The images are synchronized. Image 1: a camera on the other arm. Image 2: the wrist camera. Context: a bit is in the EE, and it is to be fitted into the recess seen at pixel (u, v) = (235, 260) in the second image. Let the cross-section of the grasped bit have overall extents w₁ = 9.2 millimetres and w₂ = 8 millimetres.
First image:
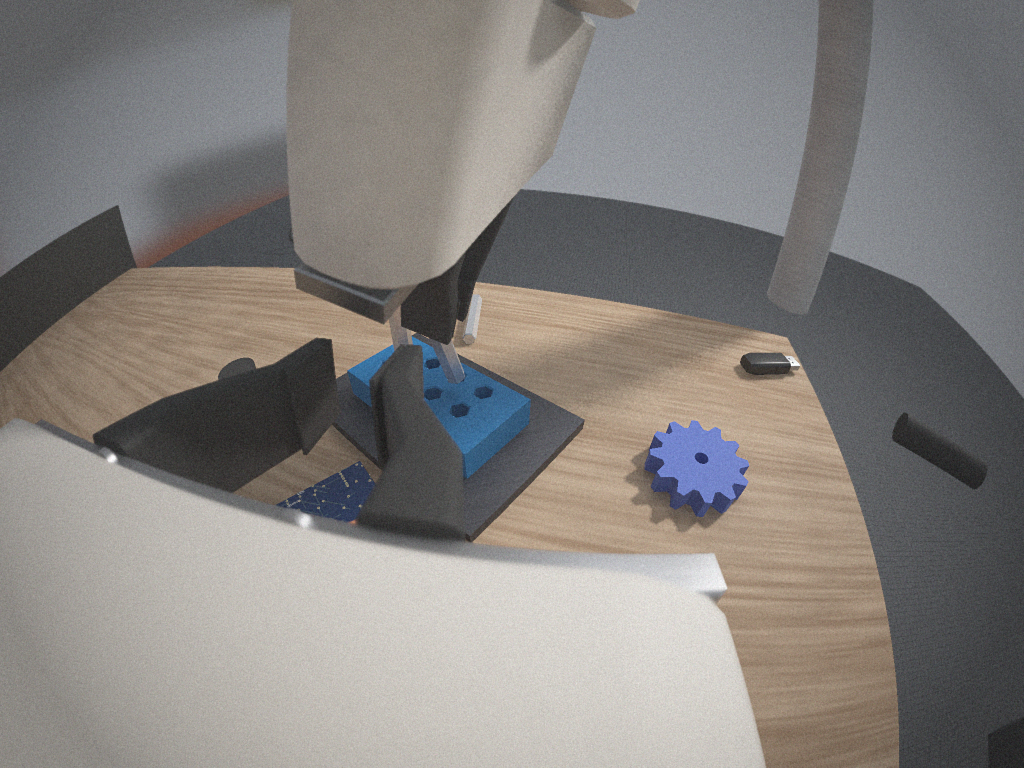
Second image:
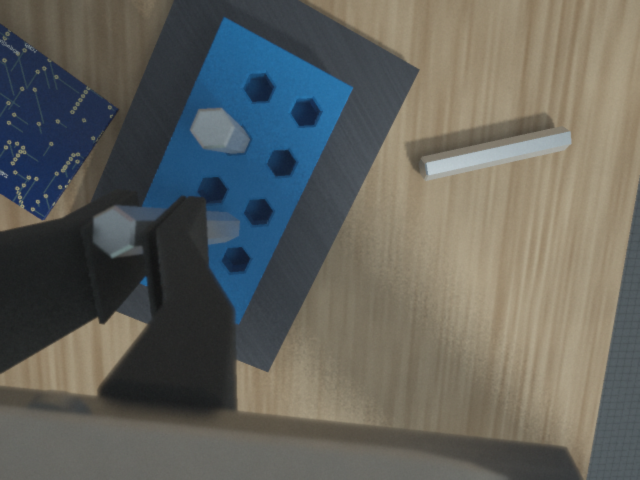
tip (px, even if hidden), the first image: (456, 377)
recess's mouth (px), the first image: (483, 391)
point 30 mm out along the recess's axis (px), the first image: (481, 337)
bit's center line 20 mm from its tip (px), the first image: (444, 347)
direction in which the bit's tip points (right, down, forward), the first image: [0.17, 0.63, 0.76]
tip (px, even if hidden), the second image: (227, 227)
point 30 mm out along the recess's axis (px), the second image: (224, 286)
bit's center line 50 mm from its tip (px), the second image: (135, 230)
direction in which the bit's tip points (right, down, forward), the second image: [0.13, -0.04, 0.99]
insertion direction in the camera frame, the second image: [-0.10, -0.18, 0.98]
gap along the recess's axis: 7.1 mm
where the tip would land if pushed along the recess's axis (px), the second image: (230, 223)
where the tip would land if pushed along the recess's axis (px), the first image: (457, 389)

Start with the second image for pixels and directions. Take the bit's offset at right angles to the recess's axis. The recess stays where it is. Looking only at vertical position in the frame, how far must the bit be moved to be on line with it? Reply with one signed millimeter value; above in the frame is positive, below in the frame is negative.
-12.2 mm

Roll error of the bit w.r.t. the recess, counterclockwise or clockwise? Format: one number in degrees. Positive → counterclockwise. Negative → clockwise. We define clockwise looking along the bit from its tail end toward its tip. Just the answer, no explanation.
22

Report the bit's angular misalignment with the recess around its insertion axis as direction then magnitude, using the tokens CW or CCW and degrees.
CCW 22

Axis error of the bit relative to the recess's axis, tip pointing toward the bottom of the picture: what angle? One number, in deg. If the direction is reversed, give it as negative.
8

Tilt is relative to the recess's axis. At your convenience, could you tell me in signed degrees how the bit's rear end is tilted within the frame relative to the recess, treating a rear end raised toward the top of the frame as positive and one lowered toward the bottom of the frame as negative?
+8°
